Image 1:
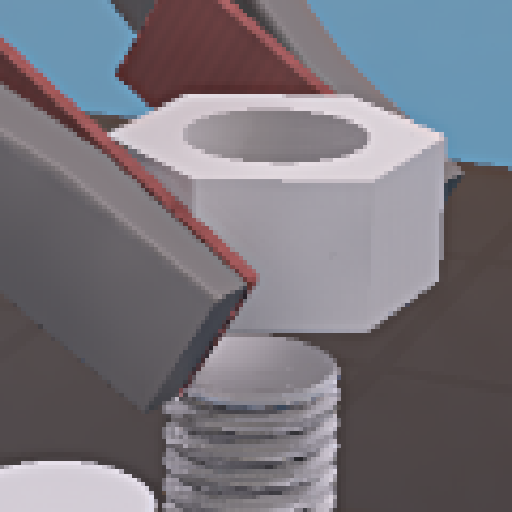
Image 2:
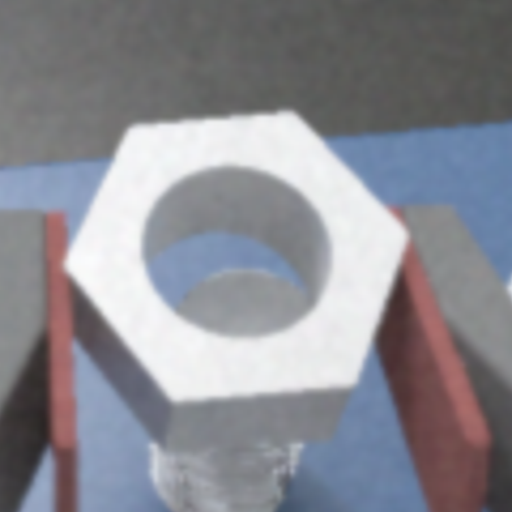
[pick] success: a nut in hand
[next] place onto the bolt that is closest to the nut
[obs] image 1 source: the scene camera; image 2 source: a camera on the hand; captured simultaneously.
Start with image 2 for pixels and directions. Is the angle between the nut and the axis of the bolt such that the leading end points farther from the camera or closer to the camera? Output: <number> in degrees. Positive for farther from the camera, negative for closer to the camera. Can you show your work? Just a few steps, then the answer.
Leading end at (223, 313)
10 mm back along its center line: (232, 267)
If it were straight, that would be at (232, 267)
The difference has a component of 0.0 px closer to the camera
At about 10.38 px/mm, that's 0.0 / 10.38 = 0.0 mm
Its back end leans asin(0.0 / 10) = 0° that way
So: 0

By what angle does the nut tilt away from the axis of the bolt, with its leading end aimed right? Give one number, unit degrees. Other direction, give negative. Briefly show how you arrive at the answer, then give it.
Leading end at (223, 313)
10 mm back along its center line: (232, 267)
If it were straight, that would be at (232, 267)
The difference has a component of 0.0 px left
At about 11.67 px/mm, that's 0.0 / 11.67 = 0.0 mm
Its back end leans asin(0.0 / 10) = 0° that way
So: 0
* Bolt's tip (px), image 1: (252, 363)
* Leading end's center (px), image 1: (272, 282)
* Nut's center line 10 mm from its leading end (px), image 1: (275, 174)
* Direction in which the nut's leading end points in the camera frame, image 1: [0.00, 0.95, 0.31]
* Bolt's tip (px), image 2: (250, 340)
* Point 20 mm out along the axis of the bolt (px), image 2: (273, 250)
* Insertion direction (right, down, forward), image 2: [0.06, 0.57, 0.82]
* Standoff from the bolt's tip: 6.8 mm
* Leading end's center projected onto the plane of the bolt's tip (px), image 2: (217, 341)
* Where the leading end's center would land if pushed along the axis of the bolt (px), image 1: (270, 353)
